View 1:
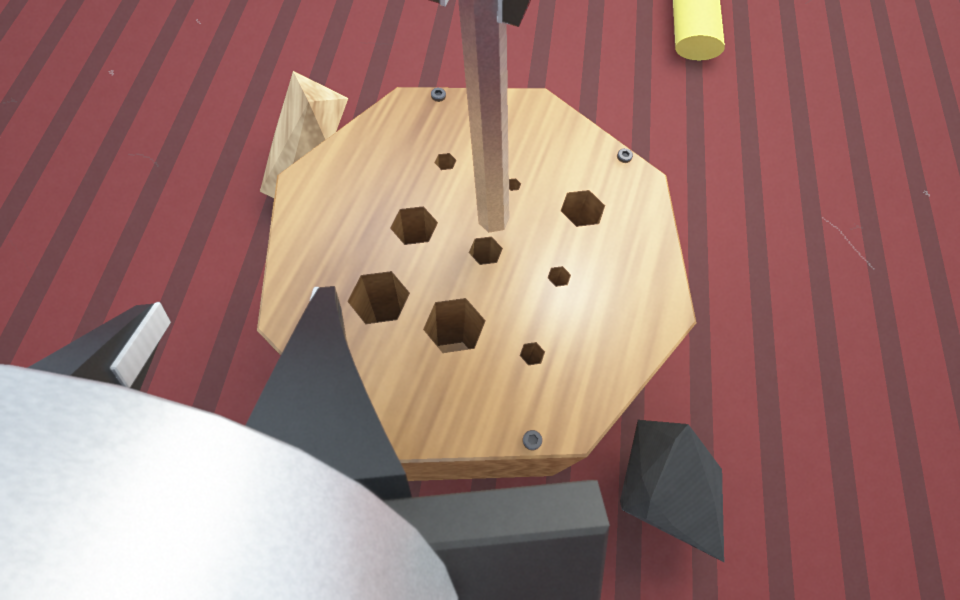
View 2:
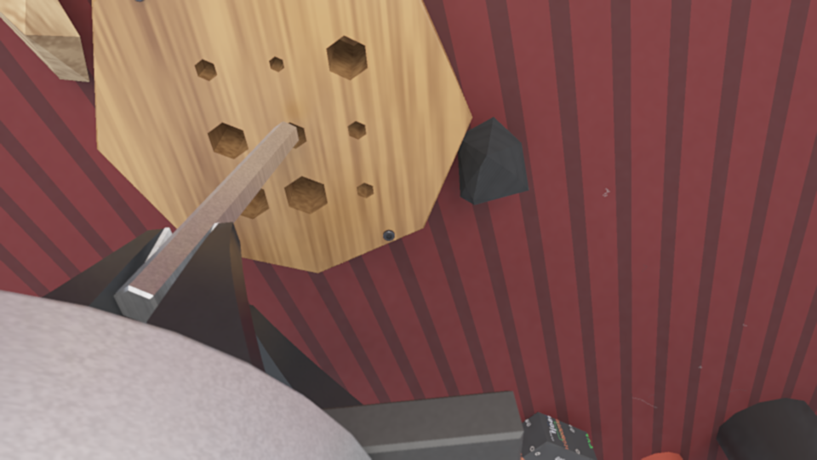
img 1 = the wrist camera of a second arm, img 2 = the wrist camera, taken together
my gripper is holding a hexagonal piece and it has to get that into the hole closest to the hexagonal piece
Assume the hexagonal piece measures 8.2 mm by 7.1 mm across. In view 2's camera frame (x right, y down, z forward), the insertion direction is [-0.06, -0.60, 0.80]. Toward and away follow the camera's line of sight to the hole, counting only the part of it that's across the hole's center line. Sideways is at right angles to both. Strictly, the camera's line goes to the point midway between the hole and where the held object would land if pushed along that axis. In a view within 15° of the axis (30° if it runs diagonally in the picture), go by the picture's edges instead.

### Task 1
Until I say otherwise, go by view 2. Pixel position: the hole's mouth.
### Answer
[292, 135]
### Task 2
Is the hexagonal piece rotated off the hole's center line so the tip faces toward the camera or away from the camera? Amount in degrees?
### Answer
away, 1°
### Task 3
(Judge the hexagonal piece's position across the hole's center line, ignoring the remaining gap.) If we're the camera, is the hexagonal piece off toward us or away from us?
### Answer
toward us
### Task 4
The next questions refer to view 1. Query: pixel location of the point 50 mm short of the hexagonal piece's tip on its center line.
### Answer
[484, 46]
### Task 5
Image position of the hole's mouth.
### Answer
[485, 250]
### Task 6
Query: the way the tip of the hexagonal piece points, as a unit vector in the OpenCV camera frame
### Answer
[0.06, 0.52, 0.85]
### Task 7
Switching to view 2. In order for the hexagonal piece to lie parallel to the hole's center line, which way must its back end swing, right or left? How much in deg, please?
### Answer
right, 10°
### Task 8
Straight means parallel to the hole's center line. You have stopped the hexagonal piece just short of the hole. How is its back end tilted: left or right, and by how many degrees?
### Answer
Left, 10°
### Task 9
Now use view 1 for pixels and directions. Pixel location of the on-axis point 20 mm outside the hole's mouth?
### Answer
[490, 210]
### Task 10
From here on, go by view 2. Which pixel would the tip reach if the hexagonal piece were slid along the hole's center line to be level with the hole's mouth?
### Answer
[290, 122]
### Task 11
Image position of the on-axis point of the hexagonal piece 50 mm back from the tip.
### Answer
[216, 214]
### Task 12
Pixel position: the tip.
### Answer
[286, 133]
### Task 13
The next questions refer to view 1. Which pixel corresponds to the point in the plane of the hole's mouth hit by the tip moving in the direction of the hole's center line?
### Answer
[491, 237]
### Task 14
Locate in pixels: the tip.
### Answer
[493, 222]
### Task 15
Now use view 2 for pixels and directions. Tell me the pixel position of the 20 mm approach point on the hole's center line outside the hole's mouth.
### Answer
[283, 165]
